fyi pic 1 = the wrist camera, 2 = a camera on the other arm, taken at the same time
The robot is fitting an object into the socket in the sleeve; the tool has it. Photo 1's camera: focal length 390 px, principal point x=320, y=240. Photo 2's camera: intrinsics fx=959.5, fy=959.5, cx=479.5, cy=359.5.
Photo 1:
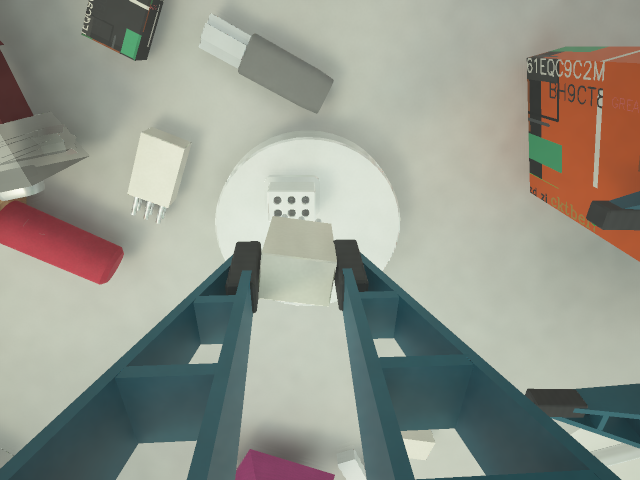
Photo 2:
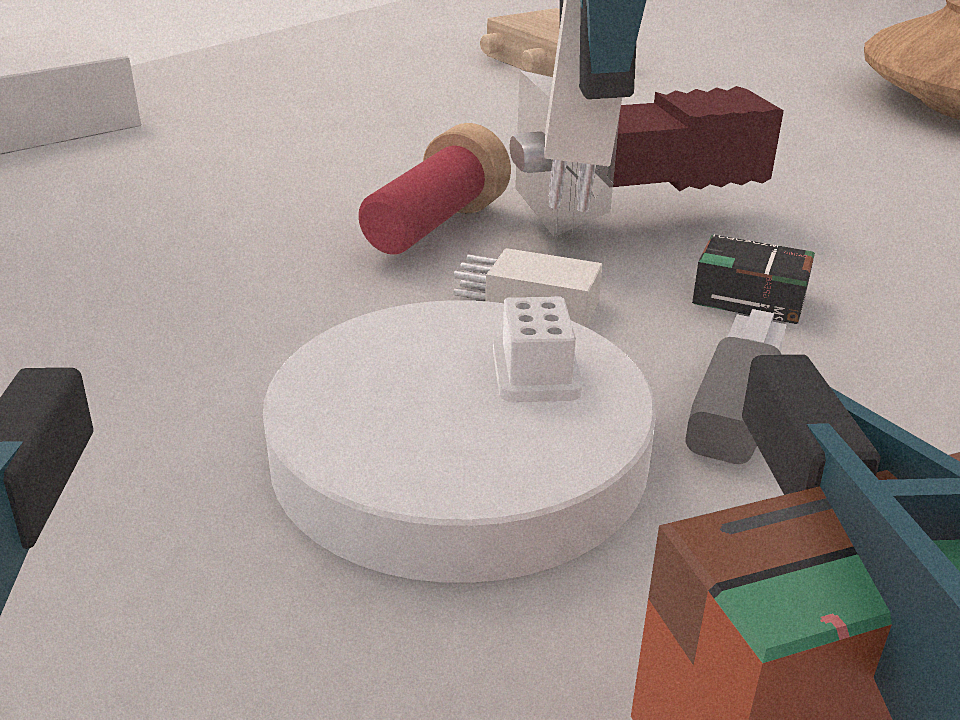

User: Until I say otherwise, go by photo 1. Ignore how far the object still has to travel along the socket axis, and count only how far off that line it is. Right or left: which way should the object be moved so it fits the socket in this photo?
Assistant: left
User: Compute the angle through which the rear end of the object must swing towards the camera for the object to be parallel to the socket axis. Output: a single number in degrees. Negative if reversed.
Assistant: -5
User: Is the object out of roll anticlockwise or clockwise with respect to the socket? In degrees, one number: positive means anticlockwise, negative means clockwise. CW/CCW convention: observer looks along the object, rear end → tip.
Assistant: -8
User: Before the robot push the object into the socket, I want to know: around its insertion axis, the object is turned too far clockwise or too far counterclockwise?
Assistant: Too far clockwise
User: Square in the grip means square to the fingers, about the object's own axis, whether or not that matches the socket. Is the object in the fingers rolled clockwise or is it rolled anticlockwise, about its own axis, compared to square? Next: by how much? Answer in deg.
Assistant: clockwise, 8°
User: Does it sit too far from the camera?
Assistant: No.
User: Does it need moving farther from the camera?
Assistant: Yes.
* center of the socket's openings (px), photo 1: x=291, y=206
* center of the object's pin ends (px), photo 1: x=300, y=227
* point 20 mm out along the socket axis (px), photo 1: x=290, y=229
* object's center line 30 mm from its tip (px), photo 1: x=297, y=269
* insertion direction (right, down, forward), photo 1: [-0.05, -0.44, 0.89]
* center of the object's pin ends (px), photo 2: x=568, y=198
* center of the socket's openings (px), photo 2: x=538, y=317
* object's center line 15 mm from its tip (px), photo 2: x=581, y=116
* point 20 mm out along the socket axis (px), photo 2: x=543, y=223
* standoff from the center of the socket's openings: 26.4 mm
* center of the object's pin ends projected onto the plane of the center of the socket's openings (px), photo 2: x=559, y=324
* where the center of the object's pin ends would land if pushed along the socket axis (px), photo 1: x=300, y=197
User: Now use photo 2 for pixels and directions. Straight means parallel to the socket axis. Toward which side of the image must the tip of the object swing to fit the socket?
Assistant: Right
